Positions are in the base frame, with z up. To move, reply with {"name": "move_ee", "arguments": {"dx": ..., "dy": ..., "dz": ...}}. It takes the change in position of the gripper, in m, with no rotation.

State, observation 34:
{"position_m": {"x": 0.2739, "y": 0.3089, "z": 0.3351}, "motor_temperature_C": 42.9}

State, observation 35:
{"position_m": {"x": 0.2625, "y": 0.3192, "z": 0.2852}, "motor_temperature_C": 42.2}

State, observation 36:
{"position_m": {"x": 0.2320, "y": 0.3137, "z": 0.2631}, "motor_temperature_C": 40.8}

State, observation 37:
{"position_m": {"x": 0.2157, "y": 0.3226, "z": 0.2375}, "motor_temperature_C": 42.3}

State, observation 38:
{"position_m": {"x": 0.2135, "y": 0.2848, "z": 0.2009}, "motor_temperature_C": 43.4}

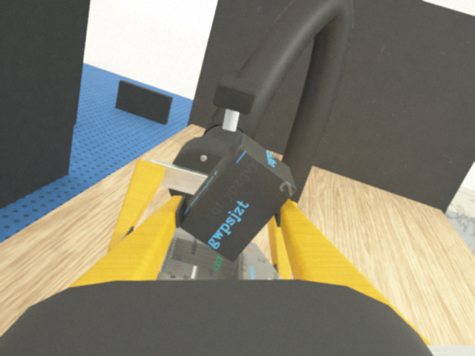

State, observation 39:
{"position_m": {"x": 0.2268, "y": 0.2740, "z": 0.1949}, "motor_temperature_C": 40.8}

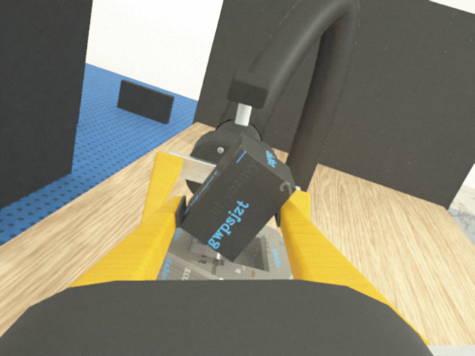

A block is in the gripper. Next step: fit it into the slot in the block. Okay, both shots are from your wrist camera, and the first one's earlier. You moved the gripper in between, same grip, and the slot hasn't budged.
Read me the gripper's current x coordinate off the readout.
0.2268 m
